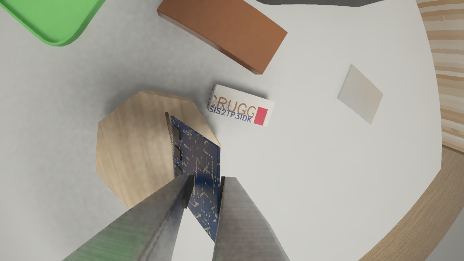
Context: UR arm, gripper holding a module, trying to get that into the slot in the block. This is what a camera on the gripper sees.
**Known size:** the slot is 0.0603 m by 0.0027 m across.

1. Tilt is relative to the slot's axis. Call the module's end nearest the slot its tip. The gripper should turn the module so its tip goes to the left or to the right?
So the tip goes to the right.
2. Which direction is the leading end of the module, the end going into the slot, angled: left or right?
left
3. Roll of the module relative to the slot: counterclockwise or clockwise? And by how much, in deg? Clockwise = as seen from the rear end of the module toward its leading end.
9° clockwise
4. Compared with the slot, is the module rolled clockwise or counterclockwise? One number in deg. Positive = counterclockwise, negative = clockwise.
-9
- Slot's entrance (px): (174, 149)
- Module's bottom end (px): (173, 154)
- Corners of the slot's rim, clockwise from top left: (164, 112), (168, 111), (184, 181), (181, 182)
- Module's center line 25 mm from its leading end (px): (185, 168)
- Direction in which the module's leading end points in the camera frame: [-0.53, -0.26, 0.81]
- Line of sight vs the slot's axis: 19°
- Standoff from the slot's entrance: 1.3 cm
